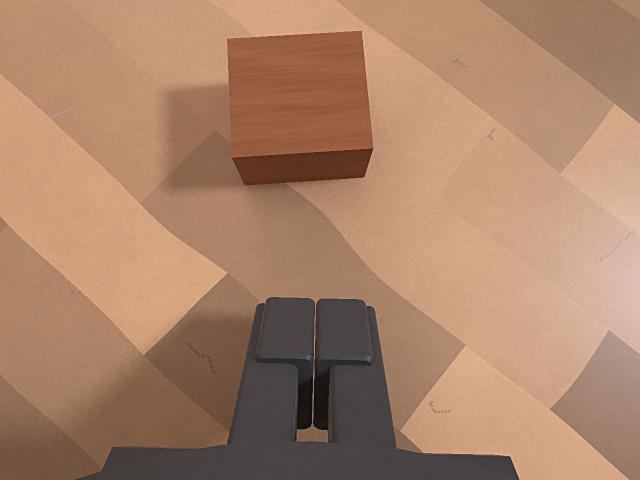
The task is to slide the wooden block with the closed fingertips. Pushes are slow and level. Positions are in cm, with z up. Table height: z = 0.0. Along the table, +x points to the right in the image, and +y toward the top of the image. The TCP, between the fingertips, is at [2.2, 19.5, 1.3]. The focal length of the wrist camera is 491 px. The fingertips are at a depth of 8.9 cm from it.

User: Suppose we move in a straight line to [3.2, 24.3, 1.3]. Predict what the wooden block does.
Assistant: It slides, and turns counterclockwise by about 30° (seen from above).

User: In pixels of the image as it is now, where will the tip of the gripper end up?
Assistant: [363, 87]

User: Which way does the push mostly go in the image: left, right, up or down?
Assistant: up

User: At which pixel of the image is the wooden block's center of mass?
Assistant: [299, 112]

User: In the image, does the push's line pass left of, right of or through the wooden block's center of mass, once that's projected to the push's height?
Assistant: Right of it

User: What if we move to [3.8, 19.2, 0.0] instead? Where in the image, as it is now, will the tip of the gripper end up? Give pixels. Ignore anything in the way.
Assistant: [393, 348]

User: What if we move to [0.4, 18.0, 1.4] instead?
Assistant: [213, 418]

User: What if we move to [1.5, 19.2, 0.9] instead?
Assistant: [279, 350]
